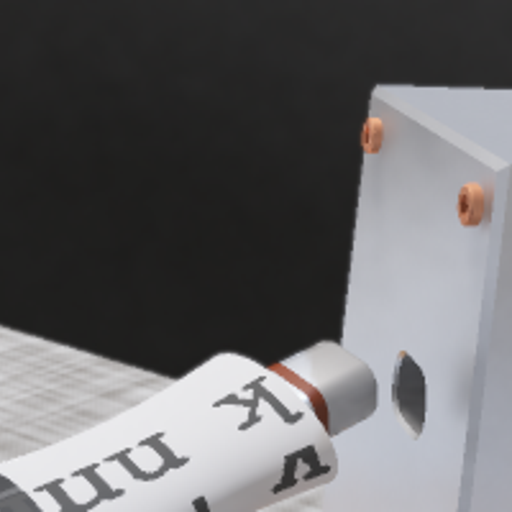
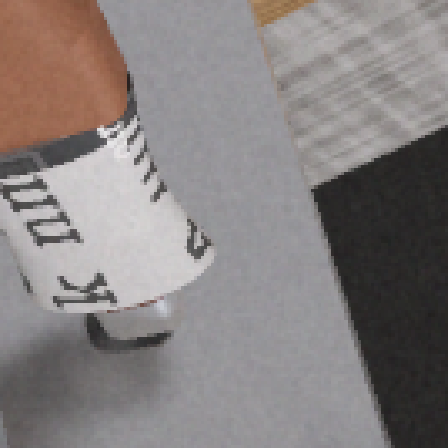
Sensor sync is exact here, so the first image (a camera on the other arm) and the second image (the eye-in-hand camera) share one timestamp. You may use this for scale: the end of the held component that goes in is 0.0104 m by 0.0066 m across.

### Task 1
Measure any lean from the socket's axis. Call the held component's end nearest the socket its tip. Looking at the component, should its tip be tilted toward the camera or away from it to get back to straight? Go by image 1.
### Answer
toward
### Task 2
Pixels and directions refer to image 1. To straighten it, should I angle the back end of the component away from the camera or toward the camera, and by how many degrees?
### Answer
Away from the camera, 16 degrees
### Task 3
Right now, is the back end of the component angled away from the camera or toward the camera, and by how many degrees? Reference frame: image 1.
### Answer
Toward the camera, 16 degrees
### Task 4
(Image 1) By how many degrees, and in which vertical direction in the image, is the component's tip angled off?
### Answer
20° up
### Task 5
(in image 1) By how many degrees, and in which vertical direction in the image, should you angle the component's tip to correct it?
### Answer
20° down
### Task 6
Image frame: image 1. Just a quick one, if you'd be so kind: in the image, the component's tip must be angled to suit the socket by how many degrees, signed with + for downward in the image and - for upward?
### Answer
+20°
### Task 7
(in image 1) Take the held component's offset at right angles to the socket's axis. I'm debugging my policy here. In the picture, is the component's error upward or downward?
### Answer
Upward
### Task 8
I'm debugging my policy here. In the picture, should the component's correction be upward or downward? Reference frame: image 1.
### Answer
Downward
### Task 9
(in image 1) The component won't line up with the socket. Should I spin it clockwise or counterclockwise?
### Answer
Spin it 10° counterclockwise.
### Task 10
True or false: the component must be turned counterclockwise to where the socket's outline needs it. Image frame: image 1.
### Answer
True
